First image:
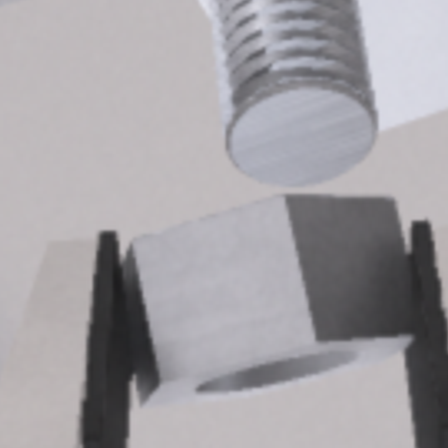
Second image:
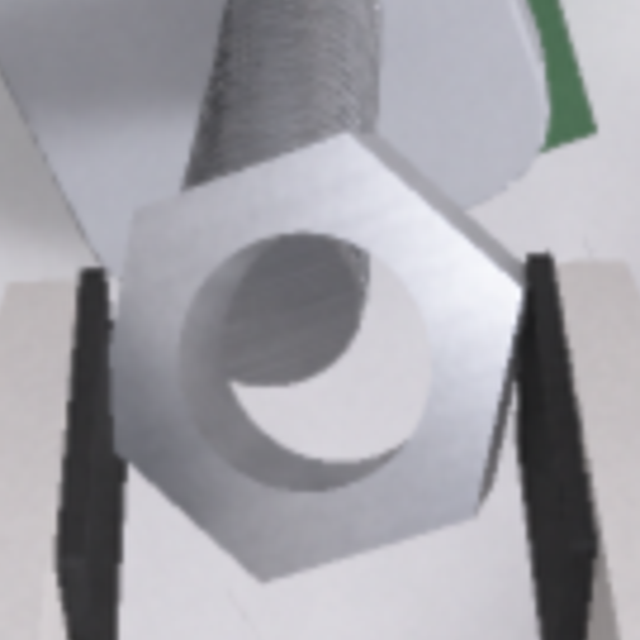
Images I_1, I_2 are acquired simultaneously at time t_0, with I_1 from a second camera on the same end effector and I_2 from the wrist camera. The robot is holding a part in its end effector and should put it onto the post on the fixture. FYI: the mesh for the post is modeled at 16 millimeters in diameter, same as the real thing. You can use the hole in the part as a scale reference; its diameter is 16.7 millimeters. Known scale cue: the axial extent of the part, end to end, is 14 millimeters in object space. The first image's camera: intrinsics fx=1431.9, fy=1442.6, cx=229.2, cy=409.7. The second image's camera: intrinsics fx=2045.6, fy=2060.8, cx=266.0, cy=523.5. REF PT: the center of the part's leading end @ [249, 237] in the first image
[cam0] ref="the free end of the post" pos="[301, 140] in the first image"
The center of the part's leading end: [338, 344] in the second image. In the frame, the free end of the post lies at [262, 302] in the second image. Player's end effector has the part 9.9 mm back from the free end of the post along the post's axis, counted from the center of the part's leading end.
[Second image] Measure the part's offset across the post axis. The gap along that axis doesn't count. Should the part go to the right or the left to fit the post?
It should go to the left.
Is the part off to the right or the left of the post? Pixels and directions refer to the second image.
It's off to the right.
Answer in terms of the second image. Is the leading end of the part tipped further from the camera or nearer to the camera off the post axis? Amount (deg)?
23° further
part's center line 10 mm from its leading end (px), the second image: [313, 358]
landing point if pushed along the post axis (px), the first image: [241, 159]
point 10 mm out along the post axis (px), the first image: [312, 219]
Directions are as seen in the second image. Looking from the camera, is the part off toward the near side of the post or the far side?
Near side
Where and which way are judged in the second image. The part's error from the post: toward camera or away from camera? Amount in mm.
Toward camera, 2.9 mm.
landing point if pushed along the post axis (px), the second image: [343, 277]
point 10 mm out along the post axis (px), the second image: [252, 370]
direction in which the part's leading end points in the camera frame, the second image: [0.20, -0.18, 0.96]
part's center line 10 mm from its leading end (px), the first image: [270, 336]
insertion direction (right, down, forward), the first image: [-0.08, -0.86, 0.51]
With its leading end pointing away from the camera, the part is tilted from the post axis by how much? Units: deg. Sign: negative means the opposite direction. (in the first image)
-25
